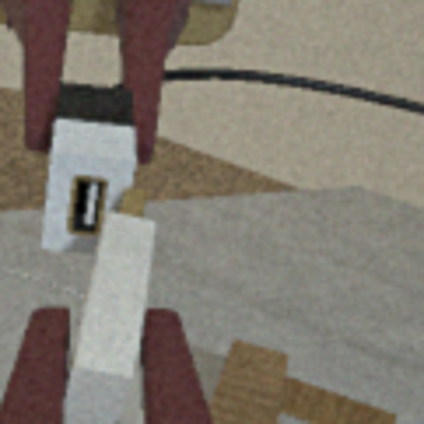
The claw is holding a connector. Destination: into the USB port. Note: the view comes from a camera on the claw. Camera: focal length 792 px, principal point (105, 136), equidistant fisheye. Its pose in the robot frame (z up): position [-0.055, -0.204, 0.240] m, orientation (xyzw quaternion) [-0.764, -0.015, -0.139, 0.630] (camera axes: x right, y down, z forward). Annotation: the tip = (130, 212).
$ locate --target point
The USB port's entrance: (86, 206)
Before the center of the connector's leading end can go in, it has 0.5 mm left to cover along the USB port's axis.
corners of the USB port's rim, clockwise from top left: (77, 178), (103, 181), (95, 233), (71, 230)
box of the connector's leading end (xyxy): [114, 185, 147, 238]
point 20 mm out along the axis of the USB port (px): (83, 270)
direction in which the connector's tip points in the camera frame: [0.13, -0.49, 0.86]
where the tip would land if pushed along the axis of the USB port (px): (130, 211)
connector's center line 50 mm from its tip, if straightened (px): (136, 404)
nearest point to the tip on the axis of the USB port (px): (86, 208)

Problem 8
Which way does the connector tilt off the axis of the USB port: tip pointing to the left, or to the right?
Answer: right

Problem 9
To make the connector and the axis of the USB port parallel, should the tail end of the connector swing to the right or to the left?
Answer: right

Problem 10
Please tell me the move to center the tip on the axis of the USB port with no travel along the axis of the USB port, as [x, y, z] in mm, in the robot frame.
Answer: [-8.6, 1.1, -1.0]

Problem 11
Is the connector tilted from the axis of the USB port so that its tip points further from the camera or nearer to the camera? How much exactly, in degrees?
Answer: 0.0 degrees

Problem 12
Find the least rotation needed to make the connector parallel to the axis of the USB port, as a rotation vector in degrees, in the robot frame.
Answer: [-2, -2, 7]

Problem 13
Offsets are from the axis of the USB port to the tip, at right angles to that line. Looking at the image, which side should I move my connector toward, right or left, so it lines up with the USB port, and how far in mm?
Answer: Left, 8.7 mm

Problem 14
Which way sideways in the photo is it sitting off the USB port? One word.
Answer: right

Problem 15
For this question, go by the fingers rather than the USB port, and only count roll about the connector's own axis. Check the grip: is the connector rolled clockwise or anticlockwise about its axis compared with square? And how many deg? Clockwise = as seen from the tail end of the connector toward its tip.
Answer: clockwise, 9.0 degrees
